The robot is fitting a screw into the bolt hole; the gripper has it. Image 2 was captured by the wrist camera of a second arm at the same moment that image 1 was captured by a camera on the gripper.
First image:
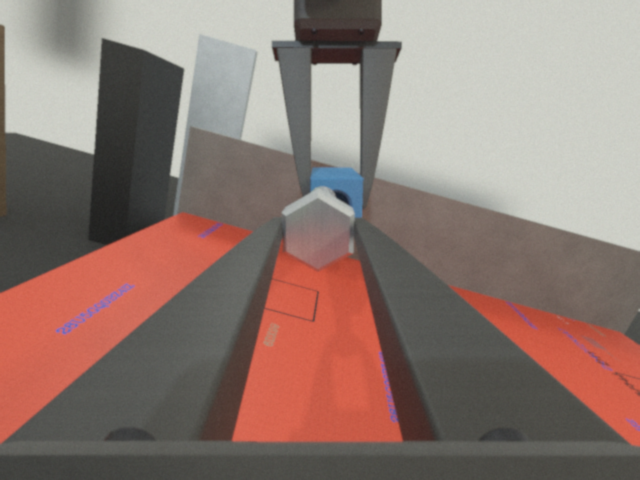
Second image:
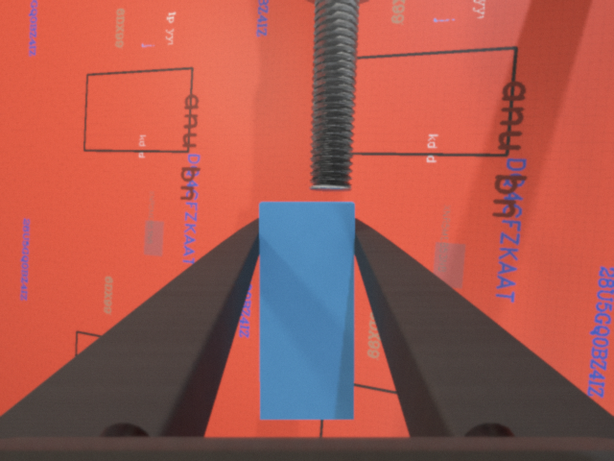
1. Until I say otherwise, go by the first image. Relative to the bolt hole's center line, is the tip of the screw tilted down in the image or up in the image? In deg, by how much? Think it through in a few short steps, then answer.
Tip at (322, 199)
50 mm back along its center line: (320, 212)
If it were straight, that would be at (323, 215)
The difference has a component of 3.0 px up in the image
At about 1.68 px/mm, that's 3.0 / 1.68 = 1.8 mm
Its rear end leans asin(1.8 / 50) = 2° that way, so its tip points down in the image
Answer: Down, 2°
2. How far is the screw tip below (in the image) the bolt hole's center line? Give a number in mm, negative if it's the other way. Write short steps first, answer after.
Tip at (322, 199), bolt hole at (335, 206)
Gap along the axis ≈ 6.0 mm
Pushed straight in, it lands at (322, 198)
Its miss has a component of 8.0 px up in the image
Scale that way ≈ 1.33 px/mm
Offset = 8.0 / 1.33 = 6.0 mm
Answer: -6.0
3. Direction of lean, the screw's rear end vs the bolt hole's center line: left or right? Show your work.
Tip at (322, 199)
50 mm back along its center line: (320, 212)
If it were straight, that would be at (323, 215)
The difference has a component of 2.6 px left
At about 1.71 px/mm, that's 2.6 / 1.71 = 1.5 mm
Its rear end leans asin(1.5 / 50) = 2° that way, so its tip points right
Answer: Left
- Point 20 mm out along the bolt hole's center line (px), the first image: (337, 212)
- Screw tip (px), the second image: (330, 190)
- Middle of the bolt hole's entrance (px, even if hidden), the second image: (308, 204)
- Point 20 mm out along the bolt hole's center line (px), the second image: (308, 161)
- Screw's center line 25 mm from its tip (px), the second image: (332, 133)
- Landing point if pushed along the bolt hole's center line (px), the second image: (330, 203)
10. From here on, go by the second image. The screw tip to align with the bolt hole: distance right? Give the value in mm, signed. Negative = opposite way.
-10.3
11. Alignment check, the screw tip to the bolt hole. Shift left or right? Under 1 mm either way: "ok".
Left
